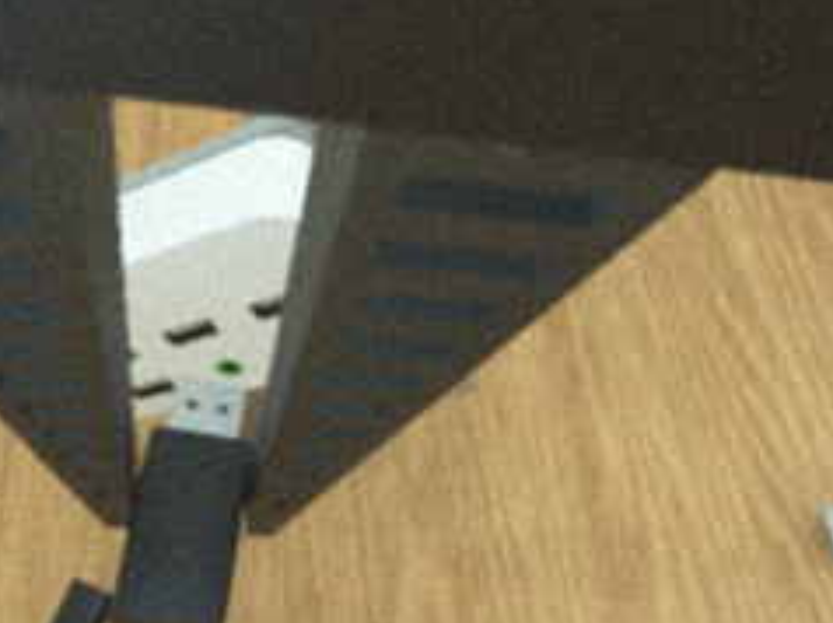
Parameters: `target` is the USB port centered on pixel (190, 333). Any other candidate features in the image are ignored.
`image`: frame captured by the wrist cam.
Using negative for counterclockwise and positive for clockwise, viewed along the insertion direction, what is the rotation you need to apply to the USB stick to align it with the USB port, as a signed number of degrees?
-37°

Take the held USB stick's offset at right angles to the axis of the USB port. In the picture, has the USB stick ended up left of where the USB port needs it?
No

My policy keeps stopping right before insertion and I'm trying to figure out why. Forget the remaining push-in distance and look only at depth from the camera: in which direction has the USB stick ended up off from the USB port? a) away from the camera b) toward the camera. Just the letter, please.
b

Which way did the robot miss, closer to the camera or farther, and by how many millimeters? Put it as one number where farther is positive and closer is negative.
-36 mm

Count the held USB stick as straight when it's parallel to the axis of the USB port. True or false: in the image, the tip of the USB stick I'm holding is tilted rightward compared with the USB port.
True

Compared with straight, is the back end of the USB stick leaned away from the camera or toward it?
Toward the camera

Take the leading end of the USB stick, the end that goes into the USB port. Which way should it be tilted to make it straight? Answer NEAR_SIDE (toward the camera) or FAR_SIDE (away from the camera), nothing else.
NEAR_SIDE
